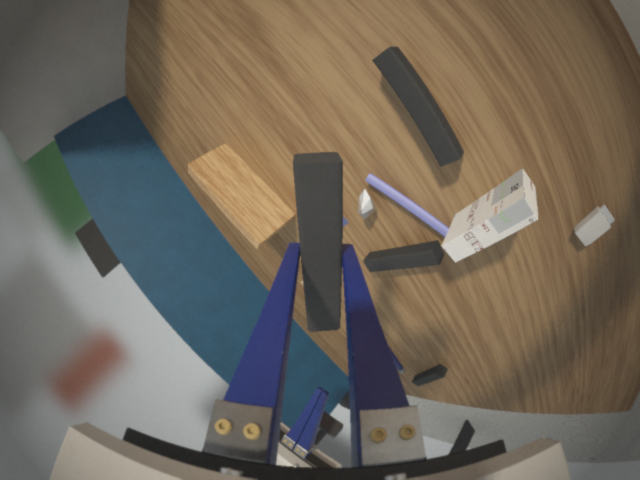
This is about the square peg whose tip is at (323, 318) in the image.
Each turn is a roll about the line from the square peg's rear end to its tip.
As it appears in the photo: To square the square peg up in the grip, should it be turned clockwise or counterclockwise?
Clockwise
